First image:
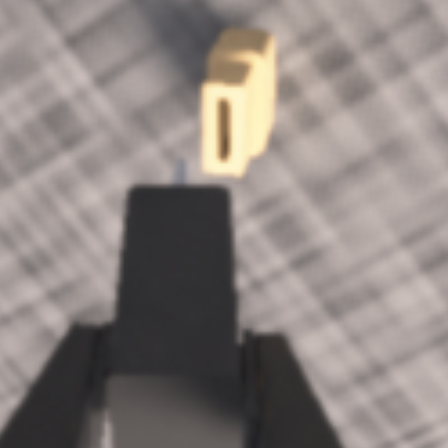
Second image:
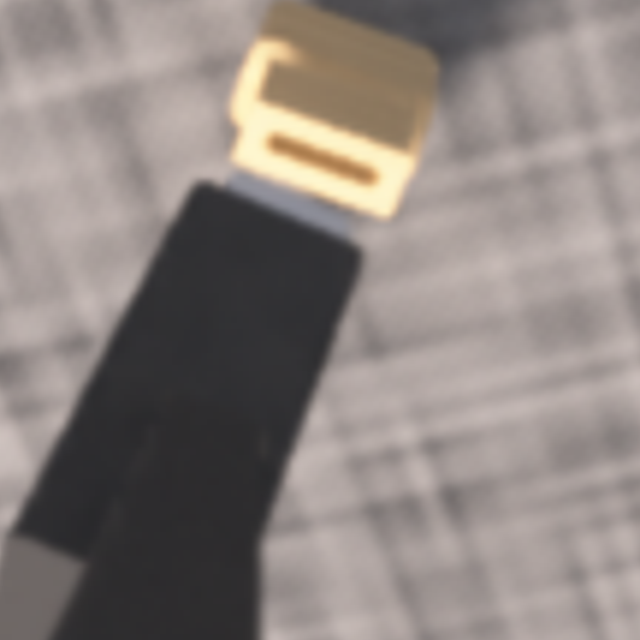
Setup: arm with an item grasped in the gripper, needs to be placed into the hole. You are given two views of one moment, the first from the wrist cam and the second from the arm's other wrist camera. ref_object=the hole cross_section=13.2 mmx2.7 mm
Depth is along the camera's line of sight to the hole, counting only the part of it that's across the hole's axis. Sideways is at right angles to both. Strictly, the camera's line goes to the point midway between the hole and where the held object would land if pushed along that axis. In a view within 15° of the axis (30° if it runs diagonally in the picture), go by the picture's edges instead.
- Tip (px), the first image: (180, 188)
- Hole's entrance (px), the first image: (223, 130)
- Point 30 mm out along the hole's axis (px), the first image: (189, 204)
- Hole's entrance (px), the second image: (322, 159)
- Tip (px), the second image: (291, 202)
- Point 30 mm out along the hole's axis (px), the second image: (293, 296)
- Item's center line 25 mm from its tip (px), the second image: (215, 370)
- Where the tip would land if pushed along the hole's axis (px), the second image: (310, 121)
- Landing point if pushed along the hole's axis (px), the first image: (203, 141)
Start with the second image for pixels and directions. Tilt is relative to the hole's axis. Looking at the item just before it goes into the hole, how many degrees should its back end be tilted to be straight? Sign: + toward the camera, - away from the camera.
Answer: +11°
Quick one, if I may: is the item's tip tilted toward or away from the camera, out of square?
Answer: Toward
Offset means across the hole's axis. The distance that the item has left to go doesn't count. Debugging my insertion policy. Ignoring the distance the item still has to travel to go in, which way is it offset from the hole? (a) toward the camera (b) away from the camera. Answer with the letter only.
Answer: a
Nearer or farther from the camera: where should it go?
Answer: farther
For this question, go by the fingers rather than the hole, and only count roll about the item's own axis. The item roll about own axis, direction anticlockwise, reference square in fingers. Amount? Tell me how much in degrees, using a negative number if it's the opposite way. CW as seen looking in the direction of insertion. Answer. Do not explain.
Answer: 3
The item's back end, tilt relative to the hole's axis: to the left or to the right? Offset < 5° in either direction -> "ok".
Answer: Left
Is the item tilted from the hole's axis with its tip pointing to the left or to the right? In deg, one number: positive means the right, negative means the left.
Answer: 7
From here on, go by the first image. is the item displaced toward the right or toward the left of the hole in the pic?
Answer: toward the left
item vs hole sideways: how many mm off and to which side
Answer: 2.4 mm, left
